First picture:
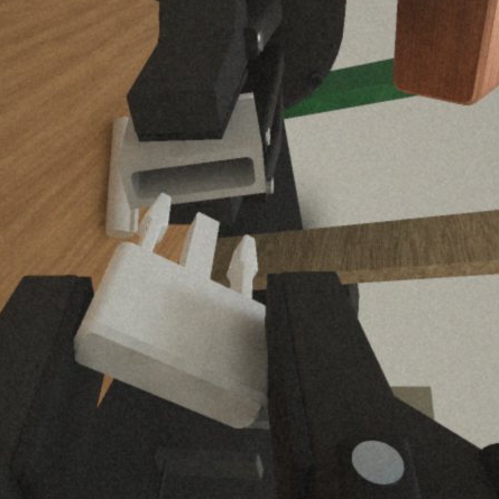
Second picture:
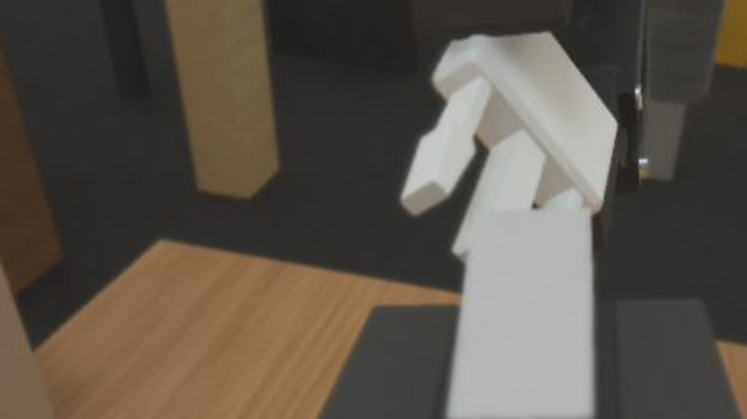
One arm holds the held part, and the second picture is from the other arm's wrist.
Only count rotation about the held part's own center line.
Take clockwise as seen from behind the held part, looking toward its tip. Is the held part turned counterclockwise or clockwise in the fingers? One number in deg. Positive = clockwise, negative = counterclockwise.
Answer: 28
